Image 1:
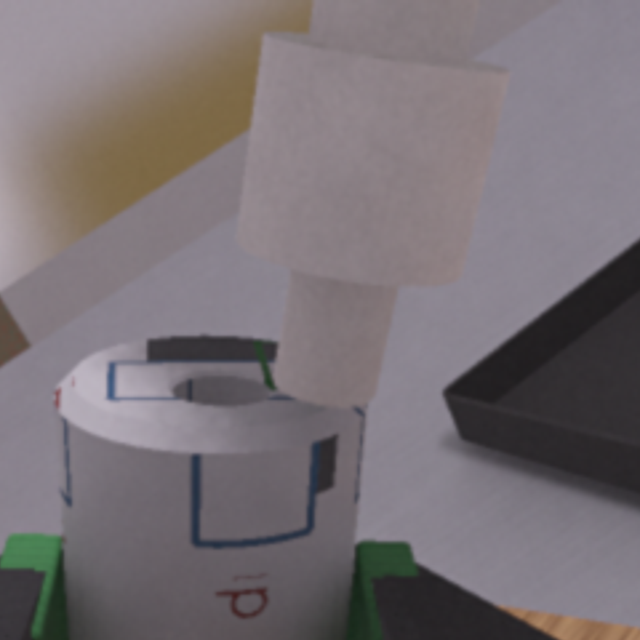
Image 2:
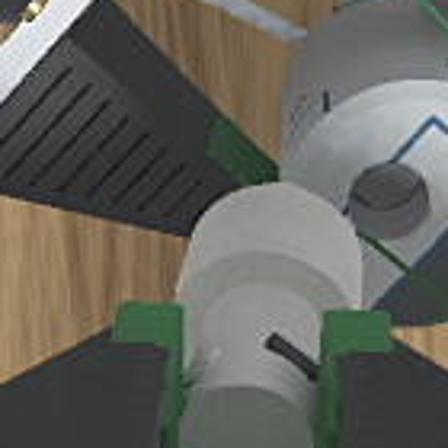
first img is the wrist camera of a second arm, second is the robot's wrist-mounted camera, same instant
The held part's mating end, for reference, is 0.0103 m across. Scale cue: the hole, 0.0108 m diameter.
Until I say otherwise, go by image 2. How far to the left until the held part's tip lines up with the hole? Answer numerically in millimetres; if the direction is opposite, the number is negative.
-14

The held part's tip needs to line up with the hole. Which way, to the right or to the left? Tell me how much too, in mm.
14 mm right

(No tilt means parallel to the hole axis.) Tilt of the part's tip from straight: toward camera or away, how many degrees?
Toward, 4°

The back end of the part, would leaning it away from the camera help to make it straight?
No

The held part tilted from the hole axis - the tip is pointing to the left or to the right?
Right

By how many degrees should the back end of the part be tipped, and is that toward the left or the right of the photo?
5°, toward the right.

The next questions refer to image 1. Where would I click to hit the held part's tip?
(323, 389)

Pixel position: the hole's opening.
(222, 387)

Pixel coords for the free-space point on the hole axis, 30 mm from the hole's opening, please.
(228, 78)

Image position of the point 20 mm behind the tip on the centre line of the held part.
(363, 176)

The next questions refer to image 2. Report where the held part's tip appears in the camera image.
(283, 217)

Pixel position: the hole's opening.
(388, 203)

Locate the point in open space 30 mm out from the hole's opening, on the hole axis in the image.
(407, 300)

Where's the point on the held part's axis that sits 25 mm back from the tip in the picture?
(266, 314)

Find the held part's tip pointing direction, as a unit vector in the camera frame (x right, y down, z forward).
[0.09, -0.56, 0.82]

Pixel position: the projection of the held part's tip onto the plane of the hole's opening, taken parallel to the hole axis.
(282, 208)

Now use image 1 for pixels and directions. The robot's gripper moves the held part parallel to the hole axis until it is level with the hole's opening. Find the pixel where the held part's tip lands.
(321, 420)

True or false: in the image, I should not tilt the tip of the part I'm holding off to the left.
True

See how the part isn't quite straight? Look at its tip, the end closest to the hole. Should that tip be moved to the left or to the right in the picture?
Right

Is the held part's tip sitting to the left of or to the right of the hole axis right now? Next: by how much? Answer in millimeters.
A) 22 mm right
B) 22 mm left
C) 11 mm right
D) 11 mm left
C
